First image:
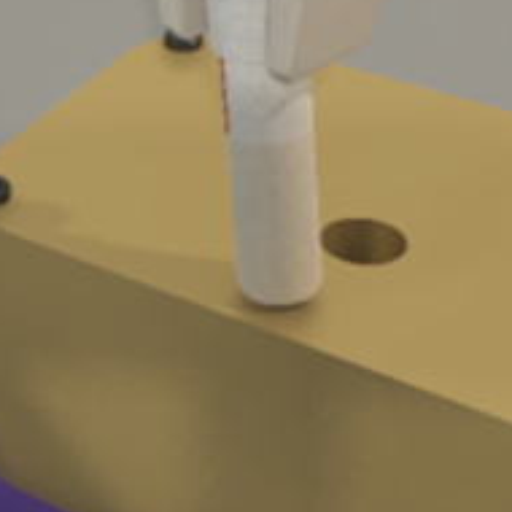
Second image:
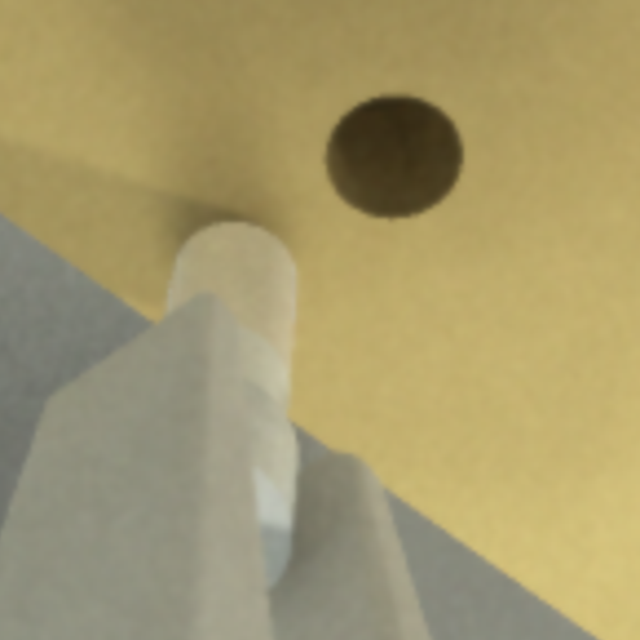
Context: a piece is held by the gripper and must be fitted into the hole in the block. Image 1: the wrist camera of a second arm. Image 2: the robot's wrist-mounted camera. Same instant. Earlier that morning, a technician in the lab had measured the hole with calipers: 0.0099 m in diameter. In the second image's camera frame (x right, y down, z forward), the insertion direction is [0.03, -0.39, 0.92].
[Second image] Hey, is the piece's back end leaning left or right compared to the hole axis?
Left
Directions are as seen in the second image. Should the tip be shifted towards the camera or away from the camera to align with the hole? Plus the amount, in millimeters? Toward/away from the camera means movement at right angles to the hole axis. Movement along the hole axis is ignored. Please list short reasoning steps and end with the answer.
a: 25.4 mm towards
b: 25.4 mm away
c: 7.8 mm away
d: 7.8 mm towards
The second image: tip at (235, 276), hole at (394, 157)
The first image: tip at (279, 286), hole at (362, 241)
Let g be the gap along the axis, d the offset away from the second image's camera, and s the offset to the right in the second image
s ≈ -12.3 mm
In the second image it looks 6.6 mm out along the axis: 0.45 g + 0.89 d + 0.06 s = 6.6
In the first image it looks -6.1 mm out along the axis: 0.83 g - 0.52 d + 0.22 s = -6.1
Solving: g = 0.8 mm, d = 7.8 mm
So: d
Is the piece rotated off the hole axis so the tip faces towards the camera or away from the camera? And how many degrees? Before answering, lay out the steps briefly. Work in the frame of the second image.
If it were straight, the piece would be seen about 29° from end-on
It's seen about 22° from end-on
Its back end leans 29 - 22 = 7° towards the camera, so its tip points away from the camera
So: 7° away
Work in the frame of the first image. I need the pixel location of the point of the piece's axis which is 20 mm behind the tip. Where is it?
(268, 127)
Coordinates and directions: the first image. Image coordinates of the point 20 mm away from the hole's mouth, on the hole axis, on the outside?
(375, 93)
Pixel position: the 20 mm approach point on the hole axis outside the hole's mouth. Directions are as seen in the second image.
(418, 293)
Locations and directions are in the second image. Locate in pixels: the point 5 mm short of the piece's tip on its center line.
(231, 302)
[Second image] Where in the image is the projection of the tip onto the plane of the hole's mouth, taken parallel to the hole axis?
(235, 271)
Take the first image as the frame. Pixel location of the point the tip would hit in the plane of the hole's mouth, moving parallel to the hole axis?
(279, 292)
